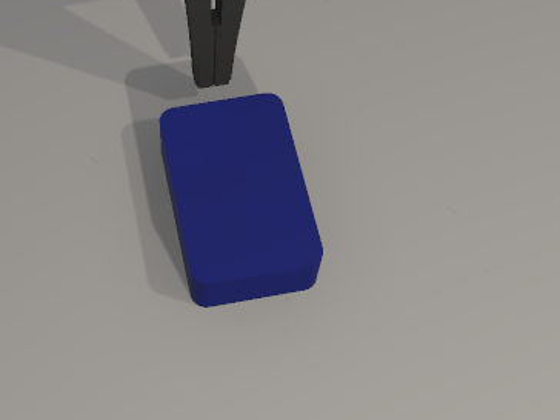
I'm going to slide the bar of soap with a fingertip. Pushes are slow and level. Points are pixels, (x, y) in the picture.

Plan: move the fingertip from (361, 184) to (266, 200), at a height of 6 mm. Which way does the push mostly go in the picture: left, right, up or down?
left

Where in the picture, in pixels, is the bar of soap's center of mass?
(237, 197)

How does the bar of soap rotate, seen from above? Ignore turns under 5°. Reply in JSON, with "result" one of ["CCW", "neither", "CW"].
{"result": "neither"}
